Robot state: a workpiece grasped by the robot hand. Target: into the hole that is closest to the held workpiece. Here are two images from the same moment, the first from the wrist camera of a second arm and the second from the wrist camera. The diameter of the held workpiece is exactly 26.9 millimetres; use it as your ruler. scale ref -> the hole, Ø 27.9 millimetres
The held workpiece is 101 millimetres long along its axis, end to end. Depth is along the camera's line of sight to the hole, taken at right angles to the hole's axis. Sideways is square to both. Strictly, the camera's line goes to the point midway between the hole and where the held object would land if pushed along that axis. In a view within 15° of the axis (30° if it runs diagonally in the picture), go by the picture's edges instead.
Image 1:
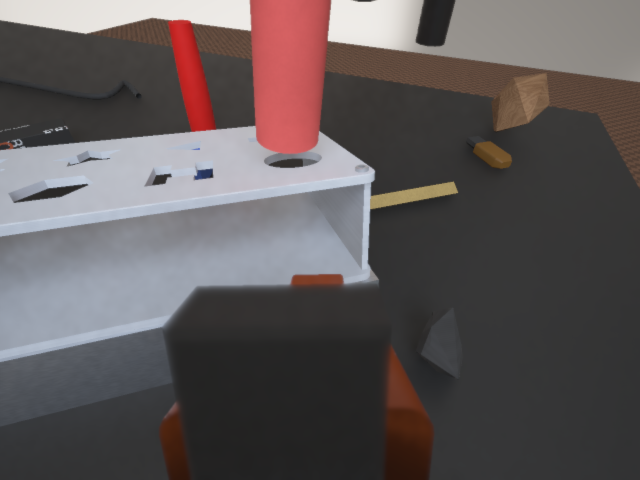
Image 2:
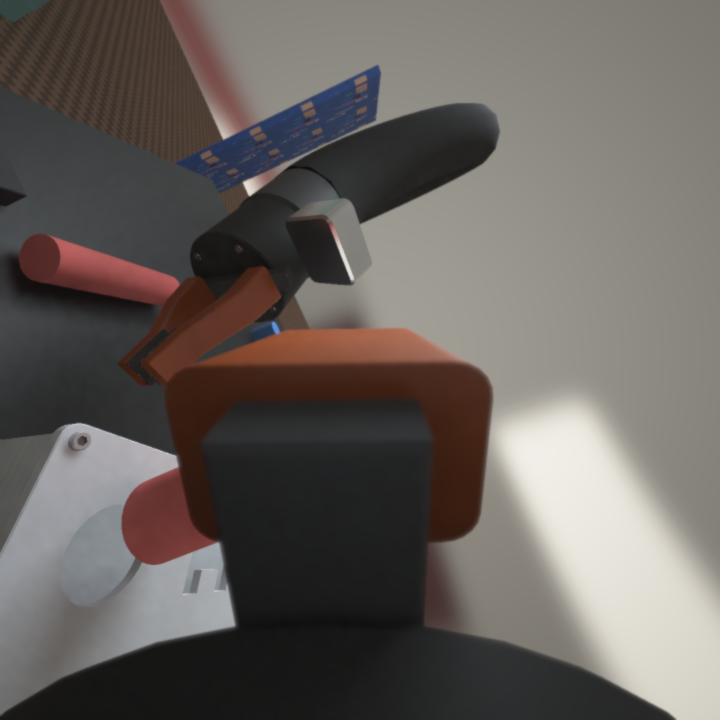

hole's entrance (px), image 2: (109, 552)
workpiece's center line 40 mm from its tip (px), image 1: (290, 31)
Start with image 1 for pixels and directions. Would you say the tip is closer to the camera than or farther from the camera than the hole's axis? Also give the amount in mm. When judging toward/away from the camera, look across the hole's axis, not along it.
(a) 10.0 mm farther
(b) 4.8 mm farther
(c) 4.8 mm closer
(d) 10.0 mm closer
d
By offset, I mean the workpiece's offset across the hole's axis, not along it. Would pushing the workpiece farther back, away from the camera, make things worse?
No
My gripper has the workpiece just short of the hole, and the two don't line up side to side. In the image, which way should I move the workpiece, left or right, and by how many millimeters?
Right, 1.7 mm
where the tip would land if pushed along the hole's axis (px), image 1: (289, 165)
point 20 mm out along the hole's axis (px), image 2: (159, 552)
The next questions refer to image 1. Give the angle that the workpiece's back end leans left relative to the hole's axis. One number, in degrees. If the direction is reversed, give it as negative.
-6
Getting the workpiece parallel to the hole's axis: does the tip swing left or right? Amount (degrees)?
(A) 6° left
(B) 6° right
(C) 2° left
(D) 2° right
B
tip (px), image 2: (158, 519)
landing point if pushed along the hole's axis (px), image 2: (130, 520)
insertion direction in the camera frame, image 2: [-0.96, 0.15, 0.26]
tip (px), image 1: (287, 137)
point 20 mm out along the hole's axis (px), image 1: (289, 115)
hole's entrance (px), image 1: (293, 158)
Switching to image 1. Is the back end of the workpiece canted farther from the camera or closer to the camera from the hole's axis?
closer
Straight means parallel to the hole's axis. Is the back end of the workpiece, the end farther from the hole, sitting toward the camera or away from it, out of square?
Toward the camera
